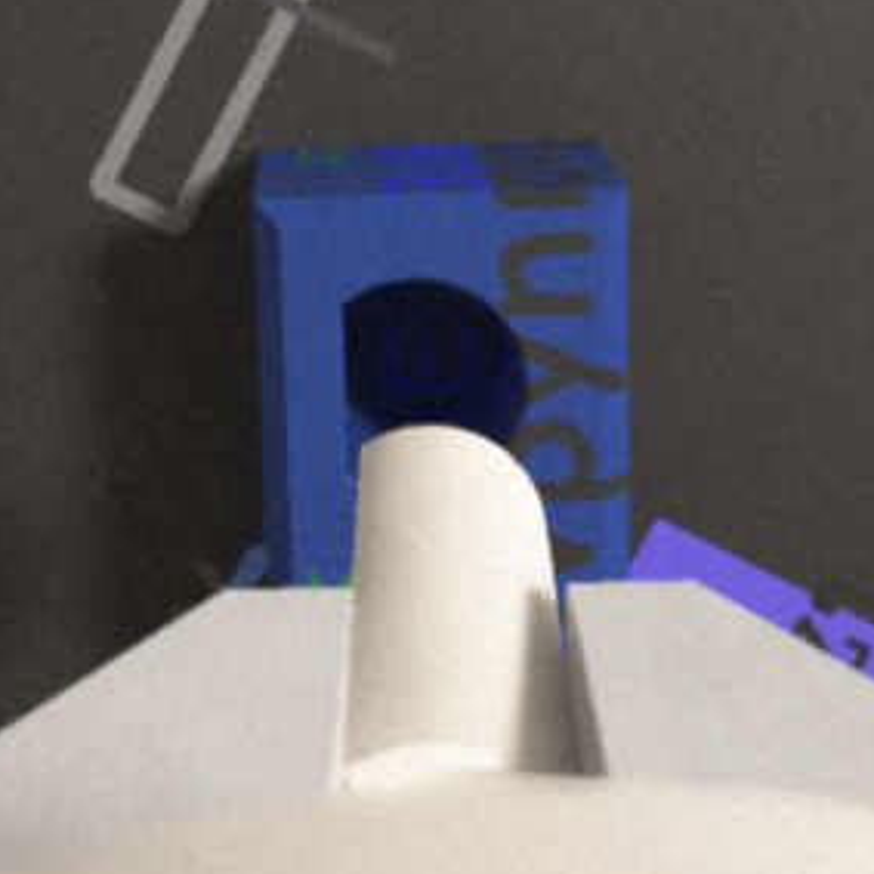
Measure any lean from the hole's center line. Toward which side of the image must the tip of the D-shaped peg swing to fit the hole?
Left

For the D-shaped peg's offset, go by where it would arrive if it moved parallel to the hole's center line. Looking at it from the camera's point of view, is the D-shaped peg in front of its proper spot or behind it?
behind

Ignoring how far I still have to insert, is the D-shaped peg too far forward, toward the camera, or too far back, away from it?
It's too far back.

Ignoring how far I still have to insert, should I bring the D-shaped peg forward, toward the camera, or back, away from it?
I should bring it forward.

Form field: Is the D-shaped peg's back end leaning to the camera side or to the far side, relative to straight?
The back end leans 2° to the far side.
